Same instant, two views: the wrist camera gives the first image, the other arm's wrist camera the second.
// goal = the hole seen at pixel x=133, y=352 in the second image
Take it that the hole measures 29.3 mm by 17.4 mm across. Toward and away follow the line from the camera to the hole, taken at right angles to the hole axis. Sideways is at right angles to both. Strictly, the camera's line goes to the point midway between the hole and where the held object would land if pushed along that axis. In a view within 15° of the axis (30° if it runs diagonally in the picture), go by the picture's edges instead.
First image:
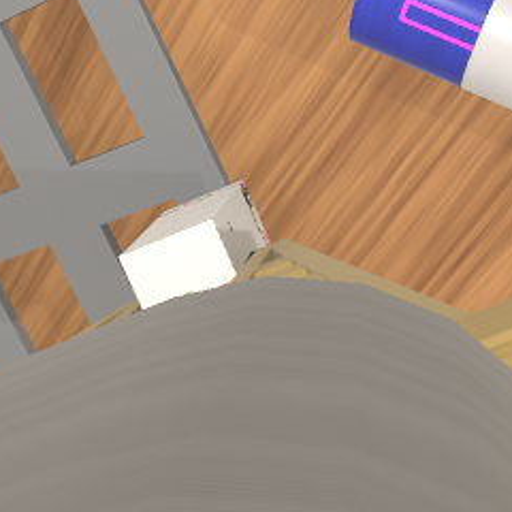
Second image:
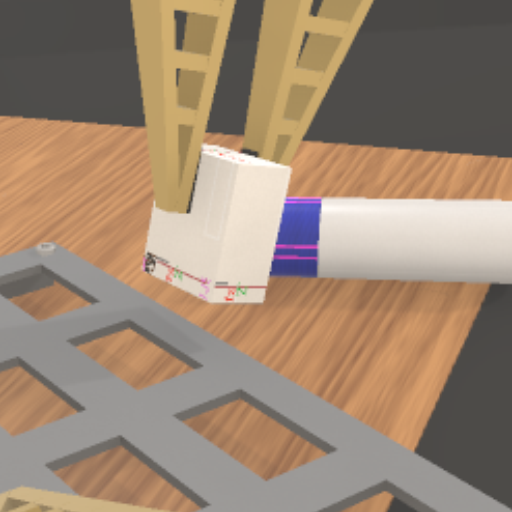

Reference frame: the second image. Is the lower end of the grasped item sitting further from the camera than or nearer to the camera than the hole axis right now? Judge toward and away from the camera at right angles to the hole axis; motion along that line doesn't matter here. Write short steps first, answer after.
The second image: leading end at (200, 286), hole at (133, 352)
The first image: leading end at (234, 264), hole at (170, 280)
Let g be the gap along the axis, d the offset away from the second image's camera, and s the offset to the right in the second image
s ≈ 15.6 mm
In the second image it looks 14.2 mm out along the axis: 0.88 g + 0.47 d - 0.02 s = 14.2
In the first image it looks -9.6 mm out along the axis: 0.6 g - 0.66 d - 0.45 s = -9.6
Solving: g = 9.7 mm, d = 12.7 mm
=> Further

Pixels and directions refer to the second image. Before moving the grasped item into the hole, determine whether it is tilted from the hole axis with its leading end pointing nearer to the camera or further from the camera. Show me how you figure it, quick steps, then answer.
If it were straight, the grasped item would be seen about 65° from end-on
It's seen about 78° from end-on
Its tail end leans 78 - 65 = 13° further from the camera, so its leading end points nearer to the camera
=> Nearer

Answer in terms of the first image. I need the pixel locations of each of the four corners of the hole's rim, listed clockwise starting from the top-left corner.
(100, 225), (174, 198), (240, 335), (166, 357)

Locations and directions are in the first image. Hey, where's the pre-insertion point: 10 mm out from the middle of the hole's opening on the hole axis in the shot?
(145, 304)

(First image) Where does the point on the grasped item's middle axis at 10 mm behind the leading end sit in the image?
(225, 281)

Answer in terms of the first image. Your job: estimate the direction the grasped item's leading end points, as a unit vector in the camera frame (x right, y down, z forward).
[0.00, -0.15, 0.99]

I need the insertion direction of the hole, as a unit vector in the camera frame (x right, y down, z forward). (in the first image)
[0.24, -0.29, 0.92]

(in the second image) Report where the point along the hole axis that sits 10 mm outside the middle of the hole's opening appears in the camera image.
(131, 312)

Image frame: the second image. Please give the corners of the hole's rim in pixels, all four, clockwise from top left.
(65, 340), (129, 319), (204, 366), (137, 390)

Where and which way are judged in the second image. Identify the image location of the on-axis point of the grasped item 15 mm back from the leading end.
(213, 221)

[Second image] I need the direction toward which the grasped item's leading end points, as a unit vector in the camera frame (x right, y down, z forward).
[-0.15, 0.93, 0.32]

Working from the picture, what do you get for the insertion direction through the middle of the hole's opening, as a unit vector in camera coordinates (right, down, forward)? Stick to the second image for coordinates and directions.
[0.07, 0.86, 0.50]

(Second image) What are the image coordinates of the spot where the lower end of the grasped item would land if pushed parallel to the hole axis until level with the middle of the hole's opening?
(201, 324)

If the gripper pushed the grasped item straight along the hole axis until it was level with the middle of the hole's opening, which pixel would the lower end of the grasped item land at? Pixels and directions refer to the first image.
(255, 243)
